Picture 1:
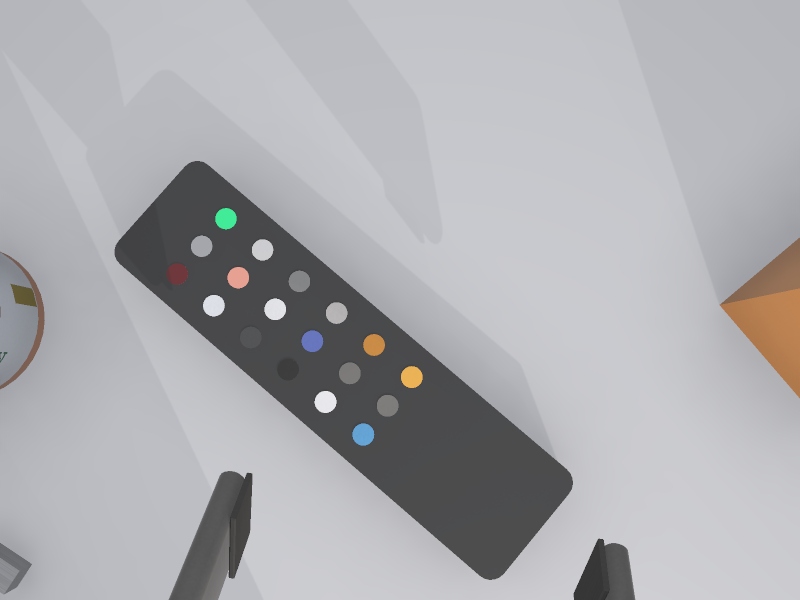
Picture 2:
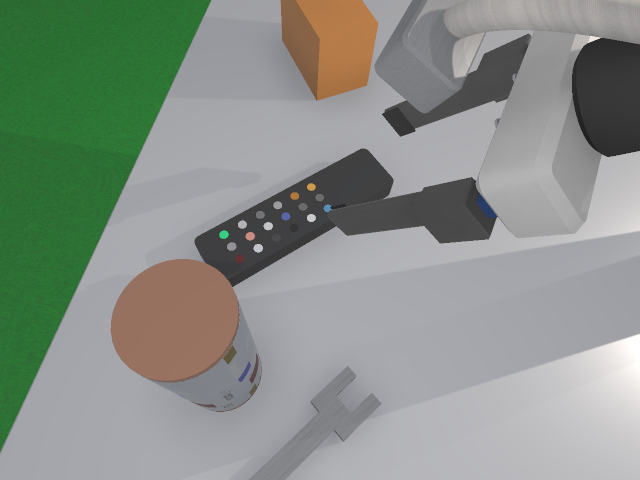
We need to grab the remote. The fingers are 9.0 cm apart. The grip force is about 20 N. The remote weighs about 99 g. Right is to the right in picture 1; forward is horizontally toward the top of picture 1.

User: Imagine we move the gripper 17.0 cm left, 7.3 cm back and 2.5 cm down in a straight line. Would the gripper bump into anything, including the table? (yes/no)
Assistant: no
